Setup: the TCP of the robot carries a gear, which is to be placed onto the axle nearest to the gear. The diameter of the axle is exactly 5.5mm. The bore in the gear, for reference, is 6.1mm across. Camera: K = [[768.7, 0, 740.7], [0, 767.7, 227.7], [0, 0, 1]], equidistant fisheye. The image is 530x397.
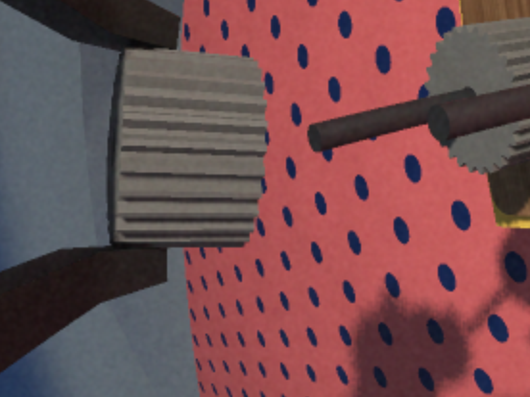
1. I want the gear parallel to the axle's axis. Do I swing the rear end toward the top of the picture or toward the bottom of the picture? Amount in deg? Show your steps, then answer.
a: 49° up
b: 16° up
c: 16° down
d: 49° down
Leading end at (242, 152)
20 mm back along its center line: (135, 147)
If it were straight, that would be at (140, 181)
The difference has a component of 34.3 px toward the top of the picture
At about 6.08 px/mm, that's 34.3 / 6.08 = 5.6 mm
Its rear end leans asin(5.6 / 20) = 16° that way, so its leading end points toward the bottom of the picture
So: c

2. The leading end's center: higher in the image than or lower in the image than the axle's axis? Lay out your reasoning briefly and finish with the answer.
Leading end at (242, 152), axle at (314, 138)
Gap along the axis ≈ 15.1 mm
Pushed straight on, it lands at (313, 133)
Its miss has a component of 5.1 px toward the top of the picture
Scale that way ≈ 5.37 px/mm
Offset = 5.1 / 5.37 = 0.9 mm
So: higher

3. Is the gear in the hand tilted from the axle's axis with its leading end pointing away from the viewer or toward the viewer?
toward

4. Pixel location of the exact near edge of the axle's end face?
(320, 136)

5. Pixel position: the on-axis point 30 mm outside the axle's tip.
(168, 179)
